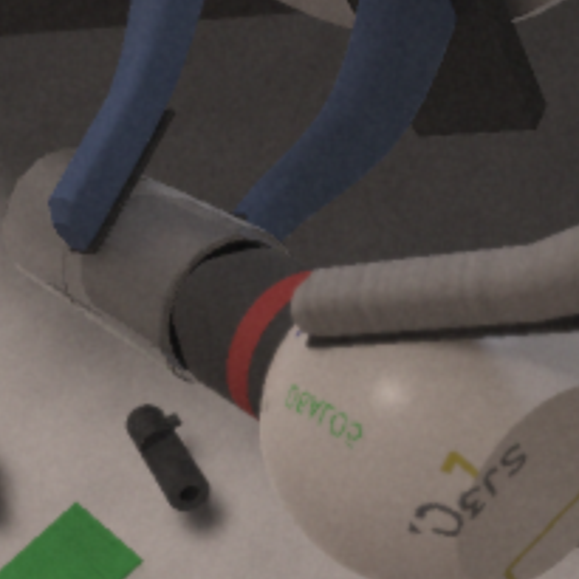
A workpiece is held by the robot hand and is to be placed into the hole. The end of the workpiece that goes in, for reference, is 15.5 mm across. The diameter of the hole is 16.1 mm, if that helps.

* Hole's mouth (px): (229, 310)
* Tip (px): (211, 301)
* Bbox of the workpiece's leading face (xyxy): [173, 257, 248, 344]
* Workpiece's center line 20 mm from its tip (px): (338, 373)
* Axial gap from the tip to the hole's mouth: 7 mm
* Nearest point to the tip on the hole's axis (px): (266, 331)
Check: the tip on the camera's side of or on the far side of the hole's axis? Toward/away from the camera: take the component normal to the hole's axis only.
Camera's side
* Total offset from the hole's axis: 10 mm
